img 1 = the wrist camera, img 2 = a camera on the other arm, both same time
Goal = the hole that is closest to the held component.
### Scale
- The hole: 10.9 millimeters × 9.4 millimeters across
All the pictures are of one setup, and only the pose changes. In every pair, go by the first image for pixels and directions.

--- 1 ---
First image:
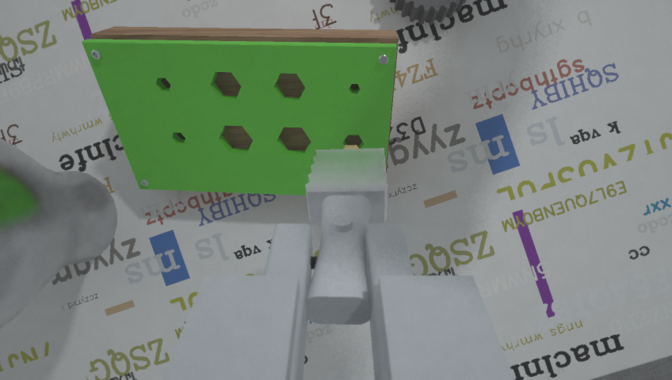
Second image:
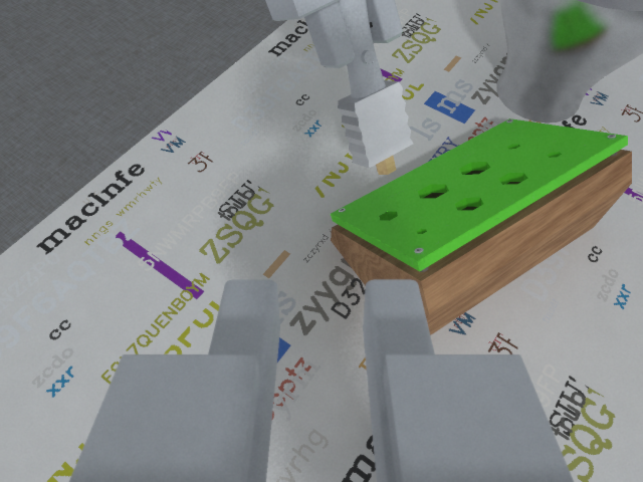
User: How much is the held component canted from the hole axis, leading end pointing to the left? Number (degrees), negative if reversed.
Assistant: 0
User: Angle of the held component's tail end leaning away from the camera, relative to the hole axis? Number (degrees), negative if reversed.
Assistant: -2
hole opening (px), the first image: (353, 143)
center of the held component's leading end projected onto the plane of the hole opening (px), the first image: (353, 126)

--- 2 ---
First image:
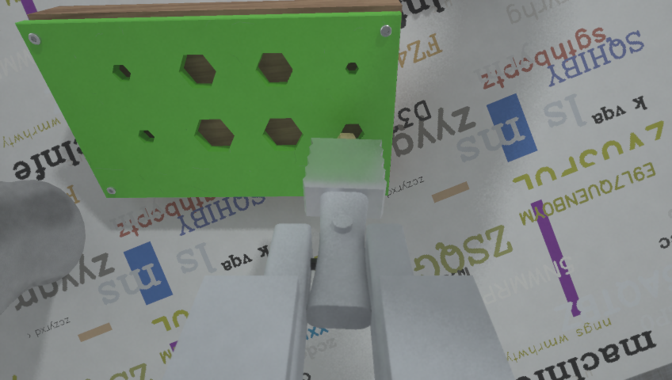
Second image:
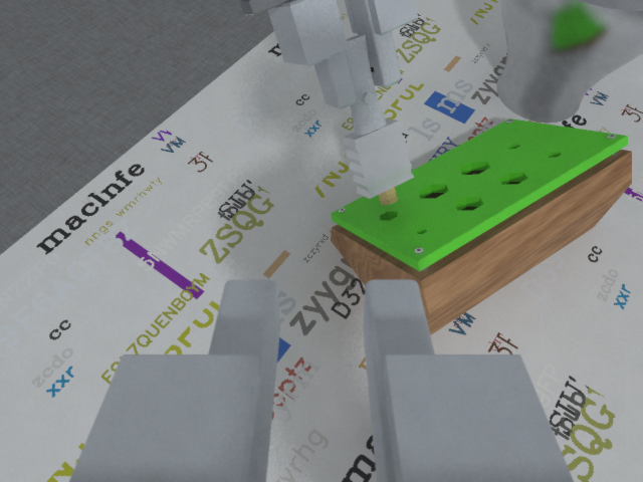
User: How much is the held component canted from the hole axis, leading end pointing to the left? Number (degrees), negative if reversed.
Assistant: -1
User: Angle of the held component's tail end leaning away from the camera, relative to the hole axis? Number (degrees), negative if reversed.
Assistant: +2
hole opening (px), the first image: (352, 133)
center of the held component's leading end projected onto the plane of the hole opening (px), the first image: (346, 133)

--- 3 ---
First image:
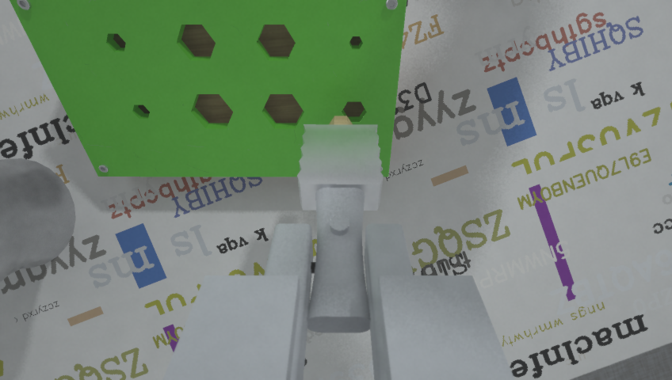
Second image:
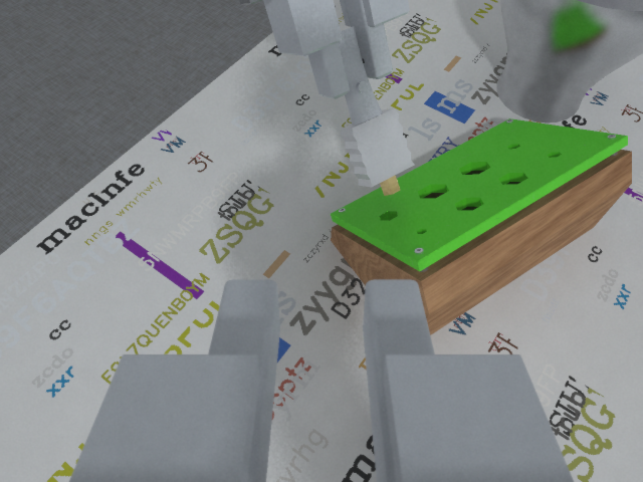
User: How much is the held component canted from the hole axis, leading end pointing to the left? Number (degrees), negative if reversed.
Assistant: -1
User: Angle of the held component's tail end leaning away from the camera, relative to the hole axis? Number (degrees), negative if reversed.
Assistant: +10
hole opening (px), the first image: (354, 112)
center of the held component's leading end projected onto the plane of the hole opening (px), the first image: (340, 112)
